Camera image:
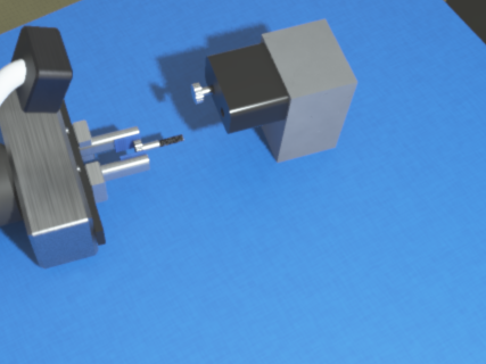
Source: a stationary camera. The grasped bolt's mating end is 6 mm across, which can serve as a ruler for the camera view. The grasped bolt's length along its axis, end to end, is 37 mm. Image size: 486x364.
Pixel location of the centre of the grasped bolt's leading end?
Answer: (182,137)
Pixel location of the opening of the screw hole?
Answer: (222,112)
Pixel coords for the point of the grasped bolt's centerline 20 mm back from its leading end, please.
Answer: (157,144)
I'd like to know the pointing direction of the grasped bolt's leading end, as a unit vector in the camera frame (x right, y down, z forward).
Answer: [0.96, -0.27, 0.11]
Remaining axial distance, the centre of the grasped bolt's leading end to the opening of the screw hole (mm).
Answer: 27.9 mm
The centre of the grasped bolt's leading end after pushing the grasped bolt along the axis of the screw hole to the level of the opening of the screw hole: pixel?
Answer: (217,128)
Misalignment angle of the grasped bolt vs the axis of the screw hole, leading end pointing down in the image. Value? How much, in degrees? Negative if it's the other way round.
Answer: 0
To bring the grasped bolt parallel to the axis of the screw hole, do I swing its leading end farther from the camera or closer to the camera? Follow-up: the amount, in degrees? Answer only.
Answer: 0 degrees
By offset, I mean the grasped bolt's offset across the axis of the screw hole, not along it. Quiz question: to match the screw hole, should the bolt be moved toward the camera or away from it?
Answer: Toward it
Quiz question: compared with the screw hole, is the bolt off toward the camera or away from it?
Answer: Away from it
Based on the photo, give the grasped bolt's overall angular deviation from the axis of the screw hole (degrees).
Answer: 0
